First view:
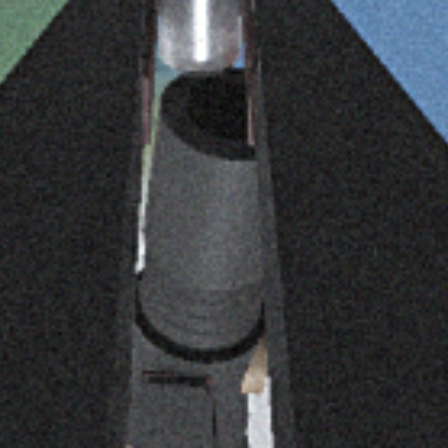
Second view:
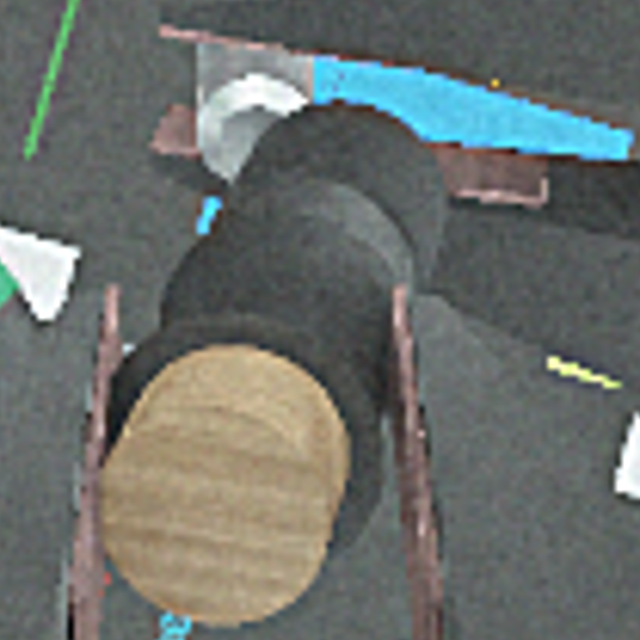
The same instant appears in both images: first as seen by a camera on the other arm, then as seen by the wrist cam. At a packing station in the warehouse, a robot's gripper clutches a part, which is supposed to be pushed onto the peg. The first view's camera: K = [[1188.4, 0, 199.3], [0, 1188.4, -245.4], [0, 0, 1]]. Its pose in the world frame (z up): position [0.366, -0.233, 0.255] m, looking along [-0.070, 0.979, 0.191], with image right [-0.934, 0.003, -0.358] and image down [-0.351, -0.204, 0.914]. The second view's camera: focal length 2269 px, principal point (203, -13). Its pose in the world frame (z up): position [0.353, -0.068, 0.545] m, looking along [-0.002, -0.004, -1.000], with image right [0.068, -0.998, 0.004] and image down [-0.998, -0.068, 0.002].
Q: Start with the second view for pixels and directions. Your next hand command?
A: Tilt the part's back end 9 deg right and 9 deg away from the camera, pivoting on its leading end. Shift the part 8.0 mm left and 5.2 mm toward the camera. Then slide it straight on.

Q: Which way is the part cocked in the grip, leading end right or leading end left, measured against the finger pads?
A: Right
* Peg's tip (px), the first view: (200, 65)
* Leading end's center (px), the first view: (231, 109)
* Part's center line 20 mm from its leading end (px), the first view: (212, 222)
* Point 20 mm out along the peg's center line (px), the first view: (201, 191)
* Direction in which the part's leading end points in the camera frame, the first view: [0.12, -0.92, -0.37]
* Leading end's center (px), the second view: (343, 198)
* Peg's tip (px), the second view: (256, 142)
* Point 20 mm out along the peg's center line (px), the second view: (256, 240)
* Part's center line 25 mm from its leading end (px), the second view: (304, 290)
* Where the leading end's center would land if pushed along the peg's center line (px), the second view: (342, 187)
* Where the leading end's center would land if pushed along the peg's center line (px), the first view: (231, 94)
